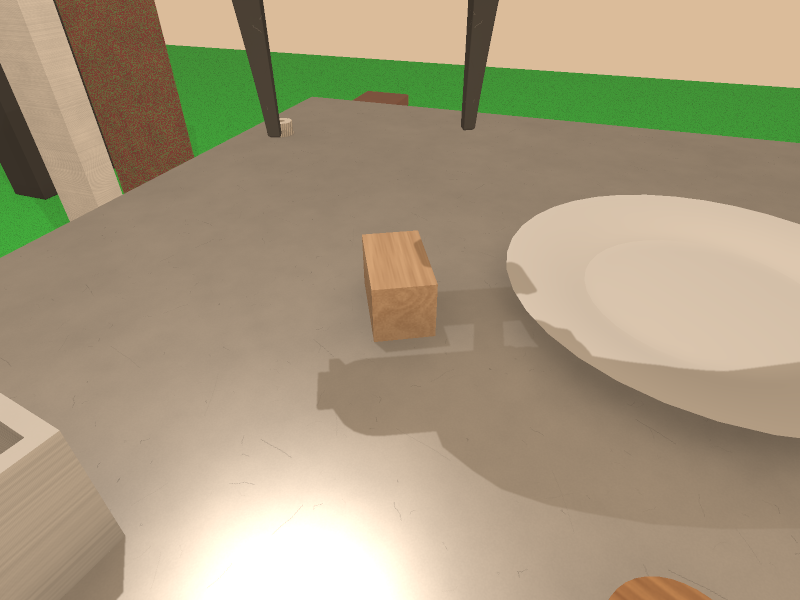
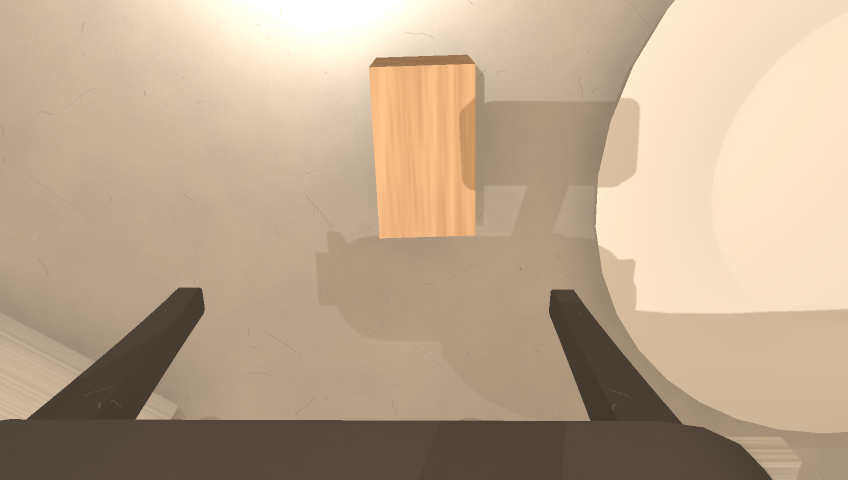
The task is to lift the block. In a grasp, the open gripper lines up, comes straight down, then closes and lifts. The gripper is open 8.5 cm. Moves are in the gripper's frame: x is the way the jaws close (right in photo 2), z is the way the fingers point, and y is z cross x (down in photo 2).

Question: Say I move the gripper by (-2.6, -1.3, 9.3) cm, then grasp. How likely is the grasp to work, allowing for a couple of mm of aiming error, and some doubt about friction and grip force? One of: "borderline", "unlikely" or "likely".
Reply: unlikely

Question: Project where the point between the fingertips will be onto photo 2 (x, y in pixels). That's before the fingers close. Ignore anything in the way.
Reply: (324, 156)

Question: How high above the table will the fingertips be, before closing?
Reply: 2.3 cm

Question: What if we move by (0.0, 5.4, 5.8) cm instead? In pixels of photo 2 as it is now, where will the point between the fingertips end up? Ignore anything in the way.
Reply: (390, 356)

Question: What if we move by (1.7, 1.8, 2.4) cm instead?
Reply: (440, 317)

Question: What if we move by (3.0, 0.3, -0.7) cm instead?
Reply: (502, 324)

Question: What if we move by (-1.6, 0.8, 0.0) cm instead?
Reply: (314, 327)

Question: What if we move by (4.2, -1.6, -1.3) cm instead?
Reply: (564, 261)

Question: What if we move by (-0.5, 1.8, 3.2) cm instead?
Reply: (370, 302)

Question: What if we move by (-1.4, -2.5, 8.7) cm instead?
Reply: (353, 129)
